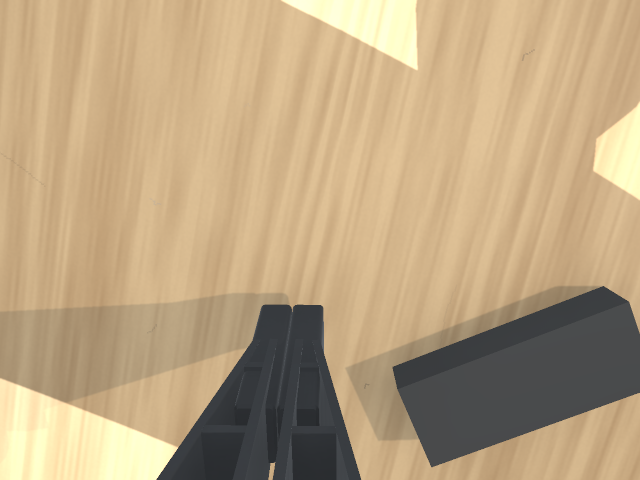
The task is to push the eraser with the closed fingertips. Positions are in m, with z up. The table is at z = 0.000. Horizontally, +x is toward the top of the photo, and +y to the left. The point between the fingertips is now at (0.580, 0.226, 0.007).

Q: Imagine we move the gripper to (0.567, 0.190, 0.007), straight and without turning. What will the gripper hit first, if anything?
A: The eraser

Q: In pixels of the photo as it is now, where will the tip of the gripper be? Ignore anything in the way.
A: (448, 381)
